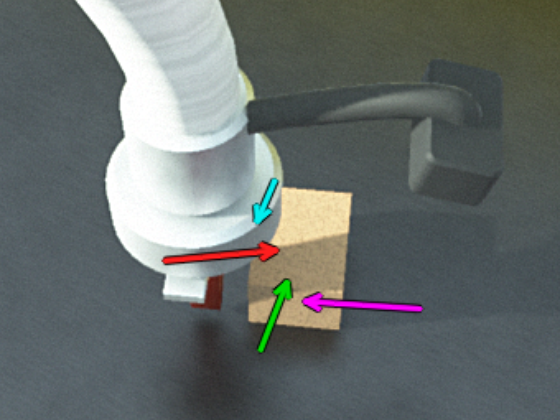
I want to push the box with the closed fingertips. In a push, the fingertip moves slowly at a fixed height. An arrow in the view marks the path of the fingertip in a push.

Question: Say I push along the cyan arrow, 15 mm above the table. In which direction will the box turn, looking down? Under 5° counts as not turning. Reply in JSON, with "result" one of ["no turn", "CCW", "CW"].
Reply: {"result": "CCW"}
